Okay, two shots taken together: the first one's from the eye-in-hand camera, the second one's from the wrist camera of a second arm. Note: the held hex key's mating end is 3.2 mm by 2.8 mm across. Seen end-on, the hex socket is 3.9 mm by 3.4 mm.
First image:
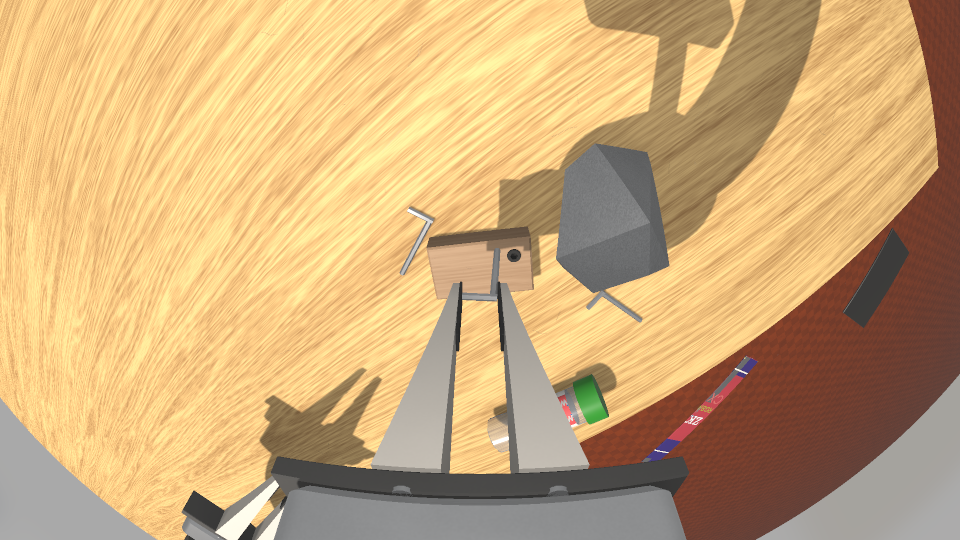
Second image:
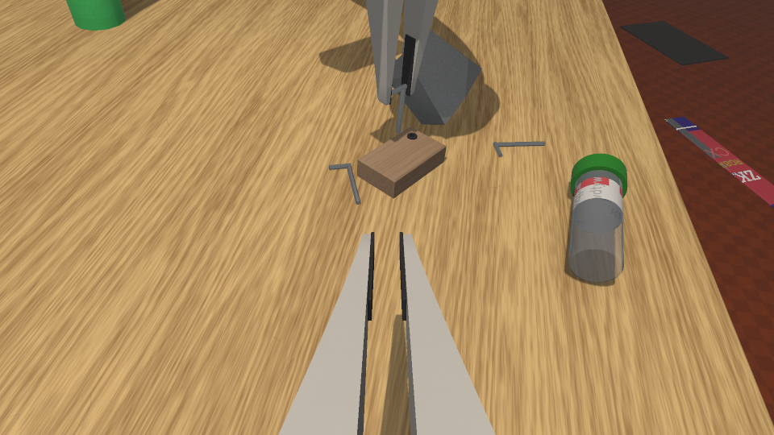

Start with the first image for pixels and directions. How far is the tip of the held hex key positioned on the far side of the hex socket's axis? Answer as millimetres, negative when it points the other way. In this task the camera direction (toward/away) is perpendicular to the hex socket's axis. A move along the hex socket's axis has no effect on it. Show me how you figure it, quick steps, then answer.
The first image: tip at (497, 250), hex socket at (514, 256)
The second image: tip at (398, 132), hex socket at (412, 135)
Let g be the gap along the axis, d the offset away from the first image's camera, and s the offset to the right in the first image
s ≈ -8.1 mm
In the first image it looks -4.6 mm out along the axis: 0.45 g + 0.89 d + 0.04 s = -4.6
In the second image it looks 0.9 mm out along the axis: 0.83 g - 0.31 d + 0.47 s = 0.9
Solving: g = 3.3 mm, d = -6.5 mm
So: -6.5

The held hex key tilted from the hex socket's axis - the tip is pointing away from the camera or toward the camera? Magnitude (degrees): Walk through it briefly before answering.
Tip at (497, 250)
30 mm back along its center line: (494, 286)
If it were straight, that would be at (499, 279)
The difference has a component of 6.2 px away from the camera
At about 1.98 px/mm, that's 6.2 / 1.98 = 3.1 mm
Its rear end leans asin(3.1 / 30) = 6° that way, so its tip points toward the camera
So: 6° toward

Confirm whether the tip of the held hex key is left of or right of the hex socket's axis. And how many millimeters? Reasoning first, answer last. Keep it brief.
Tip at (497, 250), hex socket at (514, 256)
Gap along the axis ≈ 3.2 mm
Pushed straight in, it lands at (496, 247)
Its miss has a component of 15.8 px left
Scale that way ≈ 1.95 px/mm
Offset = 15.8 / 1.95 = 8.1 mm
So: 8.1 mm left

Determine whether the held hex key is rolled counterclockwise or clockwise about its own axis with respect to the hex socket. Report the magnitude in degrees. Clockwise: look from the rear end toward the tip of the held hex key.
Hard to tell from this view: probably between 26° clockwise and 16° counterclockwise. I'd look again from closer, or from another side.

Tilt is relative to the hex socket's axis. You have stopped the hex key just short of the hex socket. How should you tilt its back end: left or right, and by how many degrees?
Right, 5°
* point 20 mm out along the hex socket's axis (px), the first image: (517, 275)
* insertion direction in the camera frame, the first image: [0.00, -0.48, 0.88]
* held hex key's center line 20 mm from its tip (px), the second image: (400, 109)
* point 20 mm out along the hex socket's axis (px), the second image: (415, 109)
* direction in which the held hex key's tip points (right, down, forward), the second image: [-0.08, 0.61, 0.79]
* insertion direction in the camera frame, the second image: [-0.06, 0.72, 0.70]
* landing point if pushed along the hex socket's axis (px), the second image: (397, 136)

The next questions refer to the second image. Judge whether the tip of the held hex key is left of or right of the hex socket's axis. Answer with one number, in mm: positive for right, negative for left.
-9.9

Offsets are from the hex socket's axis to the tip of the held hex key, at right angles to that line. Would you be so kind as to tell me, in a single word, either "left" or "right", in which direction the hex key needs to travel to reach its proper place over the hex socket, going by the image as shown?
right
